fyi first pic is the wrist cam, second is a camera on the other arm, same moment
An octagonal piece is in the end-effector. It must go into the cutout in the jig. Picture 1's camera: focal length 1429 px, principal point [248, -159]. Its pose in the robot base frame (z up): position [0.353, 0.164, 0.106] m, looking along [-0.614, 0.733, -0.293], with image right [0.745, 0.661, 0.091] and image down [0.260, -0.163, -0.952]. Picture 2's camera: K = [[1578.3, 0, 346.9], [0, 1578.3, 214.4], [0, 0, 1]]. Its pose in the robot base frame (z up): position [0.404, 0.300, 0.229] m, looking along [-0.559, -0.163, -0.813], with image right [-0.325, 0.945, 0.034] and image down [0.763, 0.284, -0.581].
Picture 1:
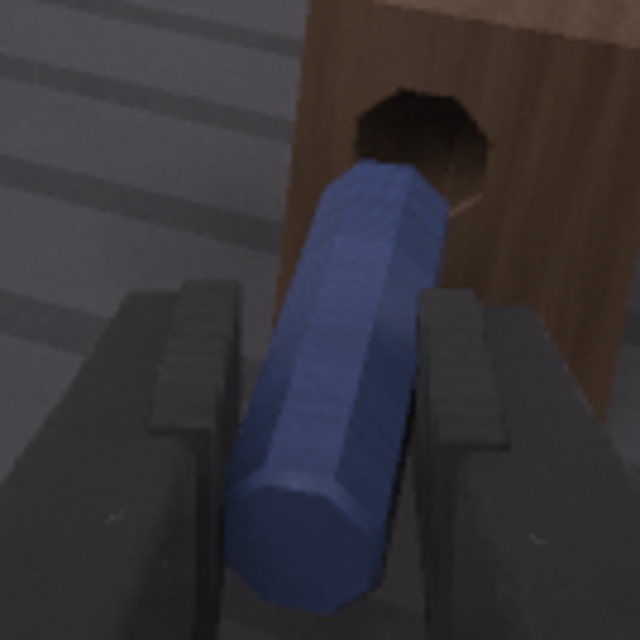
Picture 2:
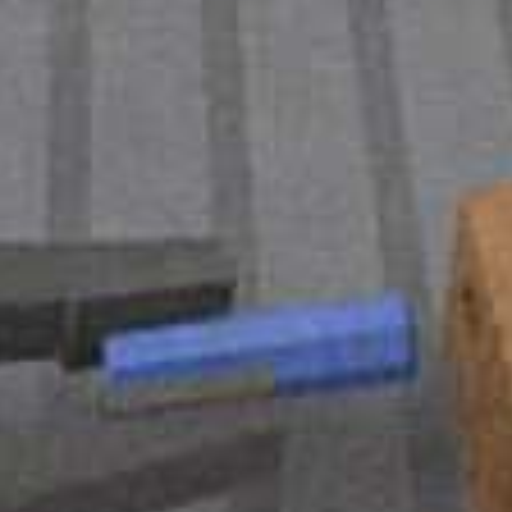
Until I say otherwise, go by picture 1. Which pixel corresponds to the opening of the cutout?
[420, 156]
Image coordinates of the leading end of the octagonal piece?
[387, 213]
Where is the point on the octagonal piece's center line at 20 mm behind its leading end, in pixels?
[353, 337]
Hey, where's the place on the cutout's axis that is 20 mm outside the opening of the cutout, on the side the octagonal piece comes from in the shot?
[395, 255]
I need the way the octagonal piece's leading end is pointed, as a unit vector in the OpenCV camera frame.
[0.24, -0.32, 0.92]
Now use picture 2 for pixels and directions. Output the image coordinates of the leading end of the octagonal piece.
[411, 335]
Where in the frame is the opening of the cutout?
[470, 331]
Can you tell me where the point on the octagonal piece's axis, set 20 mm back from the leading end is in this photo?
[278, 354]
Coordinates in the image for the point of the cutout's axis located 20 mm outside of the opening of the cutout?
[337, 347]
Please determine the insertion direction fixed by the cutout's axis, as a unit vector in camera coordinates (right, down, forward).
[0.99, -0.11, 0.12]
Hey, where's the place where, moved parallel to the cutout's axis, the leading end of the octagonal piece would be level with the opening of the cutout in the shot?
[466, 328]
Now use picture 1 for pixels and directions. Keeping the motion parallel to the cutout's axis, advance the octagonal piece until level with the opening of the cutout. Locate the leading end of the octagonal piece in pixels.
[398, 174]
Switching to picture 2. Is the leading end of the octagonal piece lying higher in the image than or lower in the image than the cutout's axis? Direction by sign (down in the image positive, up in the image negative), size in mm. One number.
-0.5
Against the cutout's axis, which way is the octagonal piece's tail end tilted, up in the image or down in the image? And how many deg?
down, 1°
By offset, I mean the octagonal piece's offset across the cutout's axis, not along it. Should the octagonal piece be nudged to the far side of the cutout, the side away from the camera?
No
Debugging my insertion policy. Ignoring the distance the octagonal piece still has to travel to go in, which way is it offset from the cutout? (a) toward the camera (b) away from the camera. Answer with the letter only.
b
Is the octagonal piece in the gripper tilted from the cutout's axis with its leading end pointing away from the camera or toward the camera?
toward
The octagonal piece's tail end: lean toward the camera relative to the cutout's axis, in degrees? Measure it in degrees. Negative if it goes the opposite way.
-3
